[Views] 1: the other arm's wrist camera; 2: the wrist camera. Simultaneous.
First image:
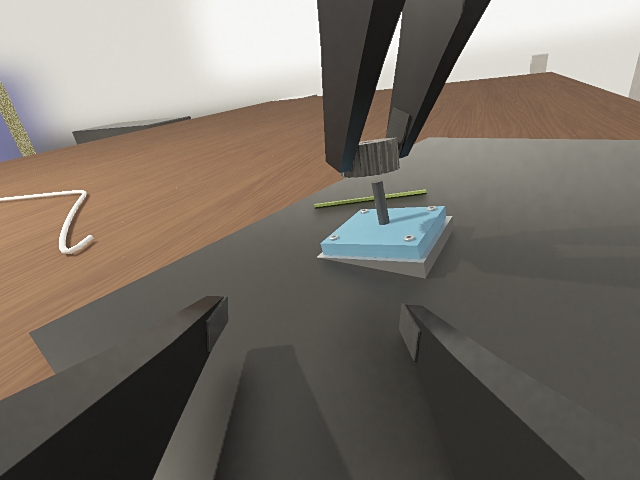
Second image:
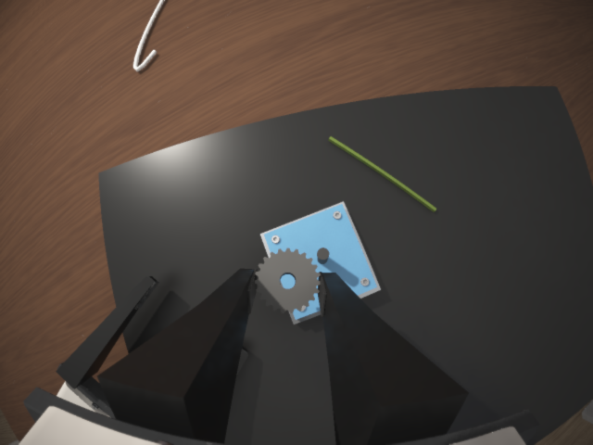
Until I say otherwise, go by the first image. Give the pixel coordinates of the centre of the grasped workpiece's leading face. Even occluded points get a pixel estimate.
(369, 171)

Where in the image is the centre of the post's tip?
(376, 181)

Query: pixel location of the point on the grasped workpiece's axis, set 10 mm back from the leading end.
(367, 149)

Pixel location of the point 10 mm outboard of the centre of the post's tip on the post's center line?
(373, 162)

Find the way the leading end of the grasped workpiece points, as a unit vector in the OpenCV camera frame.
[0.15, 0.94, 0.30]

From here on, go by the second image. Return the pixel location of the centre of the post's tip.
(323, 253)

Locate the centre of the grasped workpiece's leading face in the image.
(287, 281)

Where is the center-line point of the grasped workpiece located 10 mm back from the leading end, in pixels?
(287, 280)

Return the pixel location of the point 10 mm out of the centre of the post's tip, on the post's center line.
(323, 250)

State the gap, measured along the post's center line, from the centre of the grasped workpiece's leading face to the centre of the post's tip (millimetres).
10 mm

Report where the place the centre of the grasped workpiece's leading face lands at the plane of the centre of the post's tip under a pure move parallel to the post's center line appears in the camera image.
(289, 282)

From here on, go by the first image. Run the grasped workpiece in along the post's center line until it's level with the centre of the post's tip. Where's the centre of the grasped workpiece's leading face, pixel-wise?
(373, 192)

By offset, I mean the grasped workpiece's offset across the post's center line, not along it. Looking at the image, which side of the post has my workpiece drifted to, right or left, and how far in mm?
Left, 2 mm

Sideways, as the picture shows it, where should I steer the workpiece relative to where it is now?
Further right

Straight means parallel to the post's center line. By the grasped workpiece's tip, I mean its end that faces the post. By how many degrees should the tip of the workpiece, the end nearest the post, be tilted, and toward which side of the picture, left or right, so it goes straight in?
4° to the right

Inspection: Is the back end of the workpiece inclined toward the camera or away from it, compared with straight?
The back end is inclined 4° away from the camera.

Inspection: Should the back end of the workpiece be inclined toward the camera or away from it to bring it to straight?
The back end should be inclined 4° toward the camera.

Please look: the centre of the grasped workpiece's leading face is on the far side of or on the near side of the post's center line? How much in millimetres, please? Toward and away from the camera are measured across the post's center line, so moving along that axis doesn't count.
Near side, 21 mm

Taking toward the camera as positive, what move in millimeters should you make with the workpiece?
-21 mm

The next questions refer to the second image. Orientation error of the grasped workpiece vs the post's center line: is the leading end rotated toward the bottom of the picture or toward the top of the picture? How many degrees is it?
0 degrees
